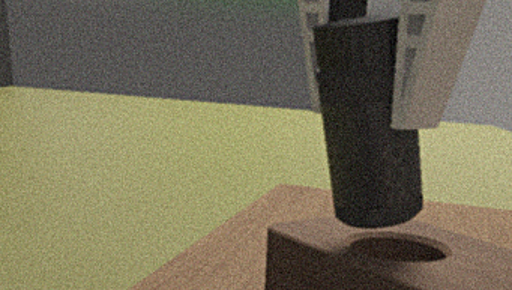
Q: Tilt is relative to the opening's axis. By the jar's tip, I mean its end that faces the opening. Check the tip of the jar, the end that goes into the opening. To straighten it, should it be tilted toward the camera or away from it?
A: Toward the camera
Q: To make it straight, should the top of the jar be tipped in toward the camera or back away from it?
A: It should be tipped 7 degrees back away from the camera.
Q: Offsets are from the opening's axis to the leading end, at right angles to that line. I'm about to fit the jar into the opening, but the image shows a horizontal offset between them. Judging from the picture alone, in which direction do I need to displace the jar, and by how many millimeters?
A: Right, 8.1 mm.
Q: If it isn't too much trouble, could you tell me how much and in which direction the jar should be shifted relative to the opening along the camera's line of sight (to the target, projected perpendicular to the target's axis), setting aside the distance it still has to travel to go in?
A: 7.7 mm away from the camera
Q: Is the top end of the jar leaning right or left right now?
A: Left
